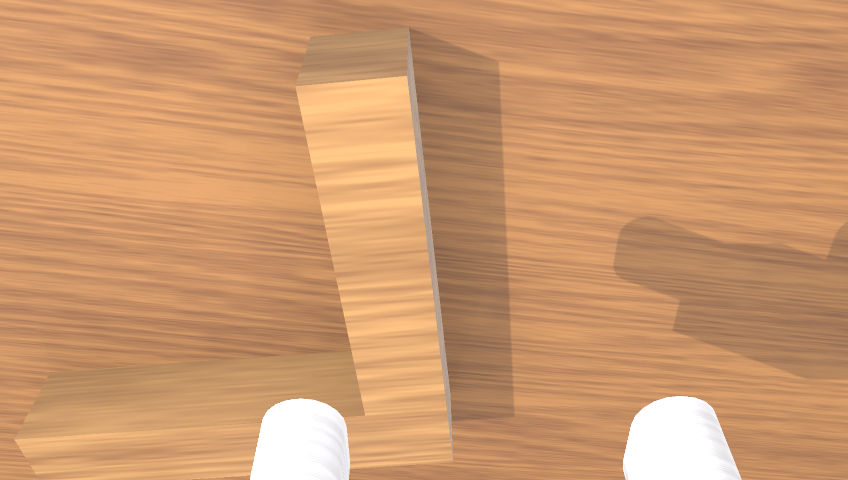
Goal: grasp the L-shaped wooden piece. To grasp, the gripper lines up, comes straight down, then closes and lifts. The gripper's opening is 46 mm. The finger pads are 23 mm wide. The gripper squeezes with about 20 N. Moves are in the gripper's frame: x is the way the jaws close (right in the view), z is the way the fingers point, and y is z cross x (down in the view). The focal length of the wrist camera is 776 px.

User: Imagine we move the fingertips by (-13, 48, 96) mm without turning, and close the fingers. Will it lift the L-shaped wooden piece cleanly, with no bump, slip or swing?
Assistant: Yes

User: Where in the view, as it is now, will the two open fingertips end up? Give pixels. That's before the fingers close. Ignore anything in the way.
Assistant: (338, 292) and (490, 291)

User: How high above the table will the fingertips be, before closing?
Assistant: 5 mm

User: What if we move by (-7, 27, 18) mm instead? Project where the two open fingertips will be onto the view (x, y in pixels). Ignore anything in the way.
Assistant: (329, 457) and (553, 456)

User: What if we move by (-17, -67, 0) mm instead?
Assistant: (159, 60) and (560, 57)

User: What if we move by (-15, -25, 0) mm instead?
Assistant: (236, 334) and (549, 332)
